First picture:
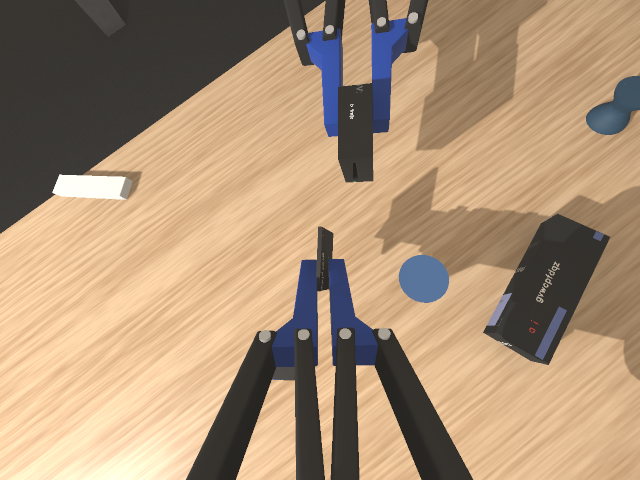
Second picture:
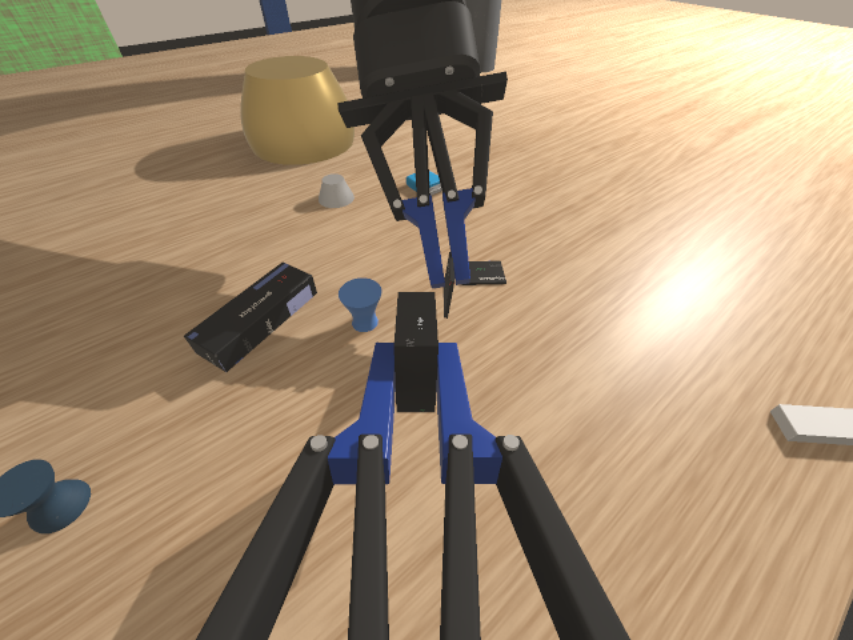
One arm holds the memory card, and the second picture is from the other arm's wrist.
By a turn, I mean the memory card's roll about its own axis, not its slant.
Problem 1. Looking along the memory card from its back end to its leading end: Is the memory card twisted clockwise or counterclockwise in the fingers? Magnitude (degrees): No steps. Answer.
counterclockwise, 15.5°
